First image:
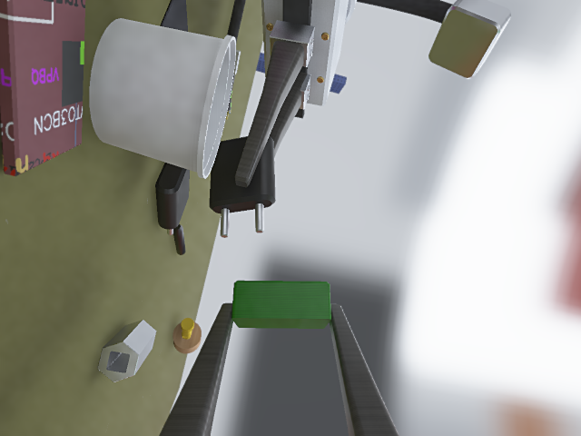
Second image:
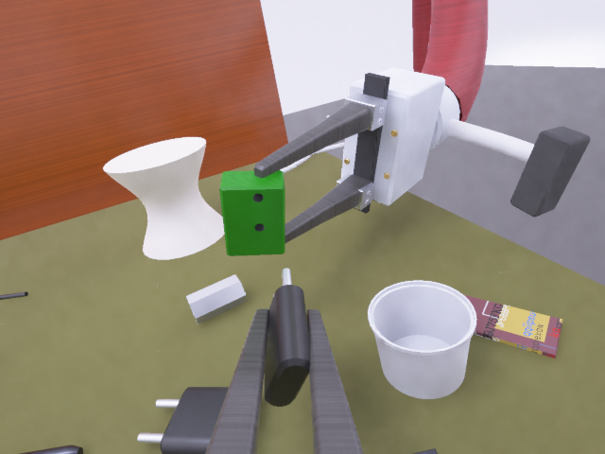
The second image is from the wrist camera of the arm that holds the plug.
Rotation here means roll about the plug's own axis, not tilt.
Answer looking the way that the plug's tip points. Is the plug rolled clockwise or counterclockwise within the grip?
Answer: Clockwise

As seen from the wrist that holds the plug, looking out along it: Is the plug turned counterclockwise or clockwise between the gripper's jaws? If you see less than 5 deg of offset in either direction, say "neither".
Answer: Clockwise
